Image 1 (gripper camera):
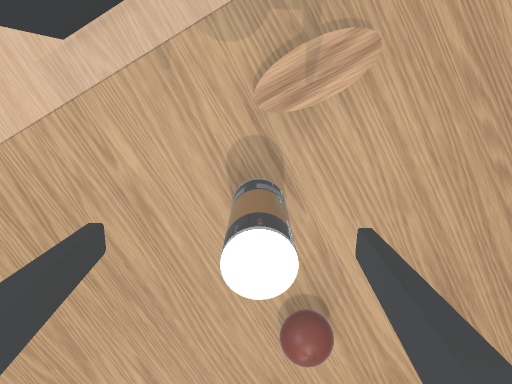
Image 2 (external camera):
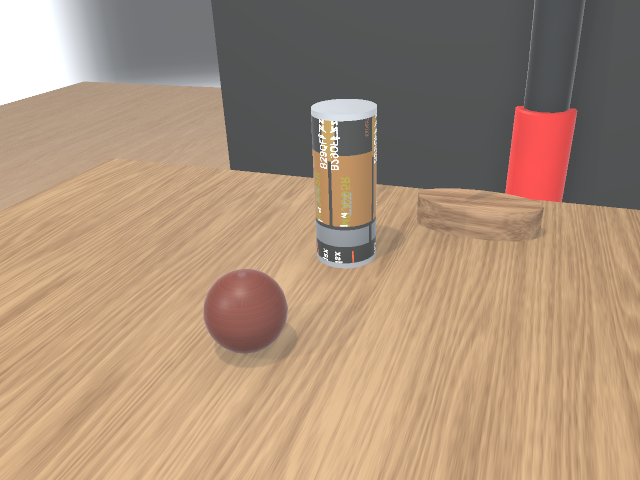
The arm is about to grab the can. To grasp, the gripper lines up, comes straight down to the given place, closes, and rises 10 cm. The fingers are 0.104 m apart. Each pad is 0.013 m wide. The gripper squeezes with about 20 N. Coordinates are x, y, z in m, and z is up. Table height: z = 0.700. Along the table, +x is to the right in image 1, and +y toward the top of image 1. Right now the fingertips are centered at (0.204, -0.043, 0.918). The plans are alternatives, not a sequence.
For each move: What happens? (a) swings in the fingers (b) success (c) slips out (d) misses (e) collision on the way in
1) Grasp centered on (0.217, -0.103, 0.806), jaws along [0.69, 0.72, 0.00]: b
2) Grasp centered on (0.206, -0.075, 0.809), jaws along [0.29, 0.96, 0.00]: c
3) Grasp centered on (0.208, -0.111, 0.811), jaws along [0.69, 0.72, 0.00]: b
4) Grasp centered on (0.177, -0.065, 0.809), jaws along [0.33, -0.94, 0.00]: e
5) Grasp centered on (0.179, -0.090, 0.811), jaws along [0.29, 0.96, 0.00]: d
